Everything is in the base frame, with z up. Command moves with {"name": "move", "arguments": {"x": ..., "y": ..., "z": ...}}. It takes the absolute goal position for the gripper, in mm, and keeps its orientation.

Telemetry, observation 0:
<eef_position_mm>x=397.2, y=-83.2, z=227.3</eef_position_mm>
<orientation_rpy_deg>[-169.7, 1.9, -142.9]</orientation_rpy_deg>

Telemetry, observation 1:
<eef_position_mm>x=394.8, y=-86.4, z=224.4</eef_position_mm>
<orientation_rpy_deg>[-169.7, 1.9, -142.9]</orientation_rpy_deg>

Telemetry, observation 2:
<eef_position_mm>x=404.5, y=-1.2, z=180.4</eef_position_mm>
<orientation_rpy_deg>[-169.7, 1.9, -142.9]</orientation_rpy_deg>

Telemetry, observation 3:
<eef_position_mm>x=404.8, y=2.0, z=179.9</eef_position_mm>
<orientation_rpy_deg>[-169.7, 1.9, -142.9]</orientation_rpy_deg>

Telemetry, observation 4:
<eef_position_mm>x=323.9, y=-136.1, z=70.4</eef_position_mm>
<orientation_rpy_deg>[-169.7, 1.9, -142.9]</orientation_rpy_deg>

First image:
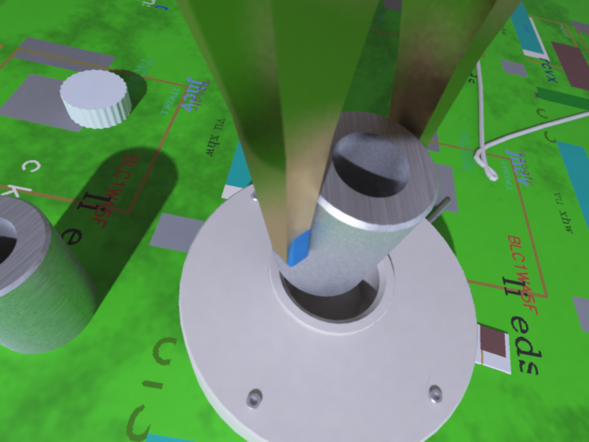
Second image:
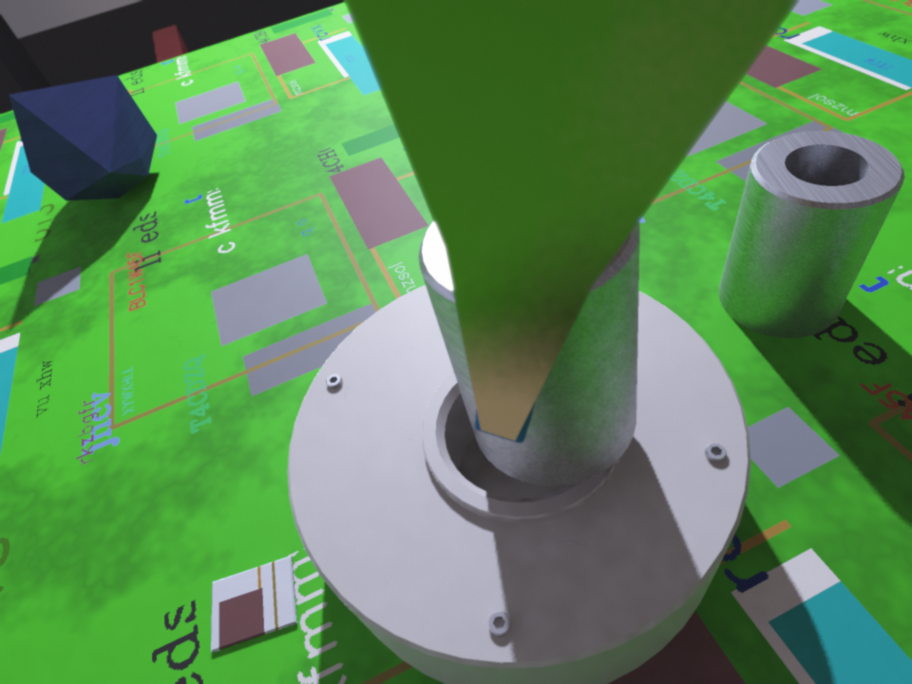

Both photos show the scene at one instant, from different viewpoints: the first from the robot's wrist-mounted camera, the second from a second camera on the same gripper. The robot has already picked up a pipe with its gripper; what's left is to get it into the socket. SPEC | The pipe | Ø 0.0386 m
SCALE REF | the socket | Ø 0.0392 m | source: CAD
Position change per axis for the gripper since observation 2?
x=-80.6, y=-134.9, z=-110.0
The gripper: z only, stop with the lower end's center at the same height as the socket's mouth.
{"name": "move", "arguments": {"x": 323.9, "y": -136.1, "z": 64.6}}
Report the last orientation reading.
[-169.7, 1.9, -142.9]
